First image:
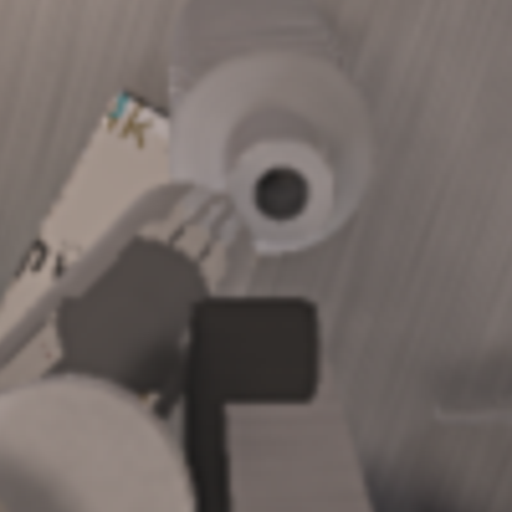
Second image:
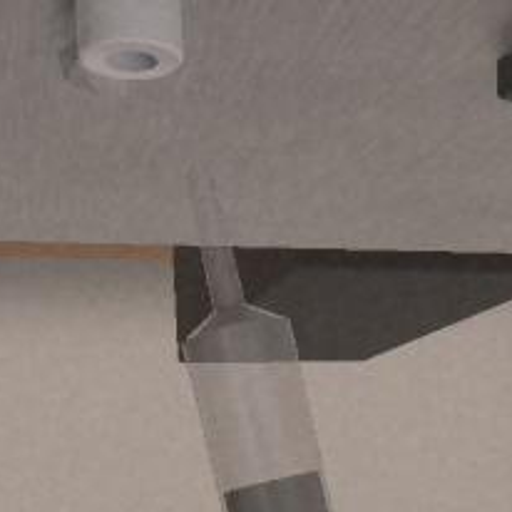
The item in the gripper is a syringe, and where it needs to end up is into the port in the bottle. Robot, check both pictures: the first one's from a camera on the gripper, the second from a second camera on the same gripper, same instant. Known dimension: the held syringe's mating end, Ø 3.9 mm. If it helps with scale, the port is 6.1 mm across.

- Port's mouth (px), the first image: (281, 193)
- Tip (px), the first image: (219, 206)
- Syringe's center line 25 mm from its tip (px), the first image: (170, 269)
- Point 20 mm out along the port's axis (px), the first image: (292, 242)
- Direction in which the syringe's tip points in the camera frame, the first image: [0.23, -0.30, 0.92]
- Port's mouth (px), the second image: (131, 61)
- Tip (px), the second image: (198, 172)
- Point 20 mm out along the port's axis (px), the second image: (140, 240)
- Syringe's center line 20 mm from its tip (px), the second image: (238, 342)
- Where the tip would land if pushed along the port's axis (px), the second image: (192, 64)
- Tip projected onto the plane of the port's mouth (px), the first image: (216, 178)
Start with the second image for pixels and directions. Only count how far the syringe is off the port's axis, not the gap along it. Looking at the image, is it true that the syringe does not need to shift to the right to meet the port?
Yes
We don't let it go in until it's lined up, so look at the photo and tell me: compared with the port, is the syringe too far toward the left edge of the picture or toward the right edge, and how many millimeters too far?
Toward the right edge, 7.0 mm
